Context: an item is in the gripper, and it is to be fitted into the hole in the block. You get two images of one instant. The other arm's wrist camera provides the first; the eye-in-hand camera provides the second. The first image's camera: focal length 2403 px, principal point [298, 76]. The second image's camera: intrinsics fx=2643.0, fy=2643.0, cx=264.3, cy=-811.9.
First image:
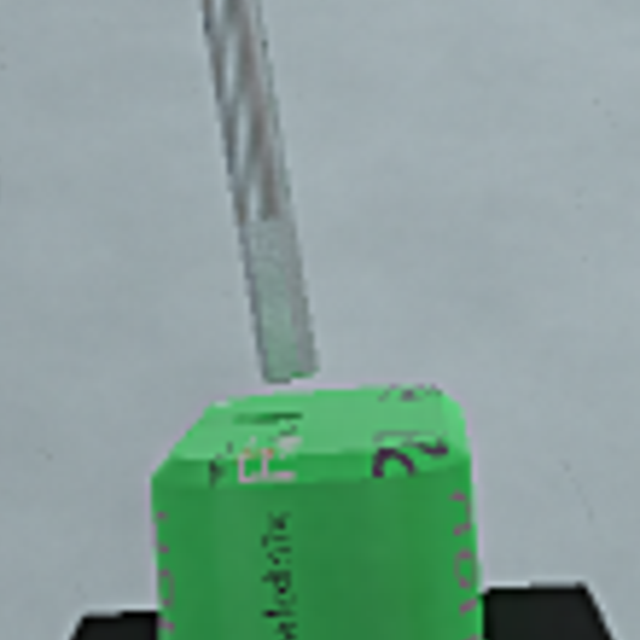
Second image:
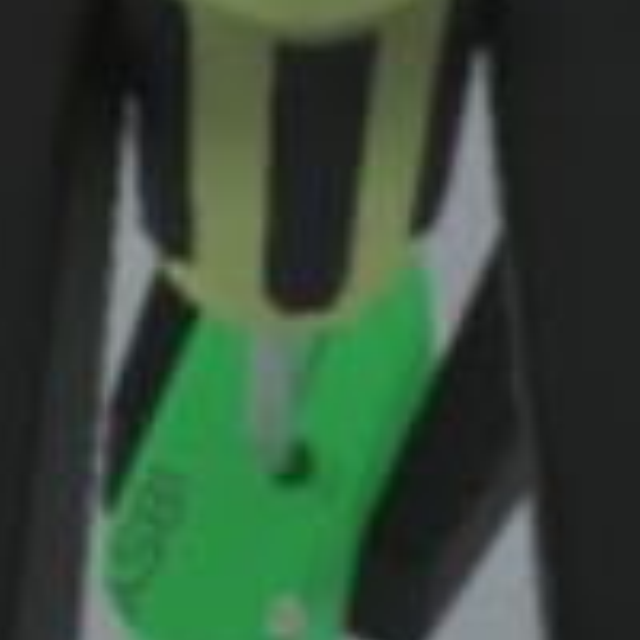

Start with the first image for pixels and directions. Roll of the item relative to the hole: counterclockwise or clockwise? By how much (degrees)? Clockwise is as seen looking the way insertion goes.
Can't tell exactly from this view: somewhere between 1° clockwise and 31° counterclockwise. A closer look or another angle would help.
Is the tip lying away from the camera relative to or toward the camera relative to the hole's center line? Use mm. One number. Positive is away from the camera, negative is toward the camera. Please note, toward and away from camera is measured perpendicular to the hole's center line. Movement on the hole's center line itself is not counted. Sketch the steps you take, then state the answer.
The first image: tip at [290, 377], hole at [267, 417]
The second image: tip at [268, 454], hole at [291, 462]
Let g be the gap along the axis, d the offset away from the first image's camera, and s the offset to the right in the first image
s ≈ 1.6 mm
In the first image it looks 2.4 mm out along the axis: 0.99 g + 0.1 d = 2.4
In the second image it looks 1.1 mm out along the axis: 0.25 g - 0.79 d + 0.56 s = 1.1
Solving: g = 2.4 mm, d = 0.5 mm
=> 0.5
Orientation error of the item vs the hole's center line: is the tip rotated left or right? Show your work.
Tip at [290, 377]
10 mm back along its center line: [265, 218]
If it were straight, that would be at [279, 217]
The difference has a component of 14.2 px left
At about 16.02 px/mm, that's 14.2 / 16.02 = 0.9 mm
Its back end leans asin(0.9 / 10) = 5° that way, so its tip points right
=> Right
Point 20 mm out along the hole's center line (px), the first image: [244, 96]
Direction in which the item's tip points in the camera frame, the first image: [0.16, 0.99, -0.01]
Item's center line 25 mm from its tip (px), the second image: [273, 365]
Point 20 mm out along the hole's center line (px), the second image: [273, 392]
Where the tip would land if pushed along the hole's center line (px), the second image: [270, 462]
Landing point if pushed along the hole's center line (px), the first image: [293, 414]
